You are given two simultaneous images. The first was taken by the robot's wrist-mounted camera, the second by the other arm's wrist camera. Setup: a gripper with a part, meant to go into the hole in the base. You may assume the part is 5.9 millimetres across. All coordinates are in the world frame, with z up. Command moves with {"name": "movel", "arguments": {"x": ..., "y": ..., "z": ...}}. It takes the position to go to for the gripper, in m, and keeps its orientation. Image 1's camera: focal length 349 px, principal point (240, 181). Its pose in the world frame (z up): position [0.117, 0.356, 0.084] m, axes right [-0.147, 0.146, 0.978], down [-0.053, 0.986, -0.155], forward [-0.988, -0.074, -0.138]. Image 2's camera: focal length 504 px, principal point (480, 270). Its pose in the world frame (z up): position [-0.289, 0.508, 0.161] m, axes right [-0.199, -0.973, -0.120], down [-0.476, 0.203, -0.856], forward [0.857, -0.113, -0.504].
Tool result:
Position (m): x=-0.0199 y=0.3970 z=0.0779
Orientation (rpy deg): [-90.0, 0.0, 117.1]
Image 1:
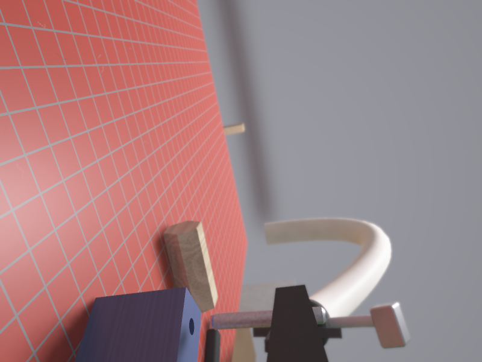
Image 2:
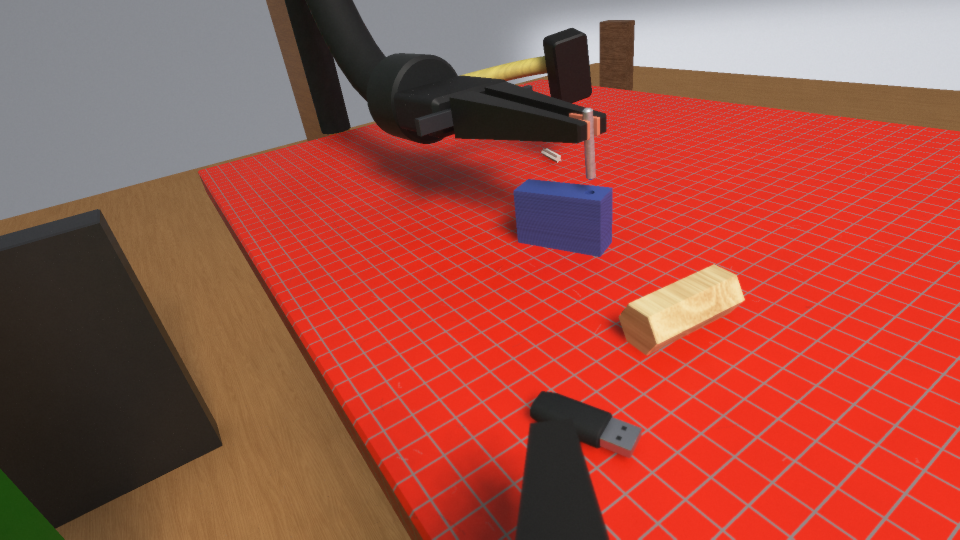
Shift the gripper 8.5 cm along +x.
{"name": "movel", "arguments": {"x": 0.0651, "y": 0.3970, "z": 0.0779}}
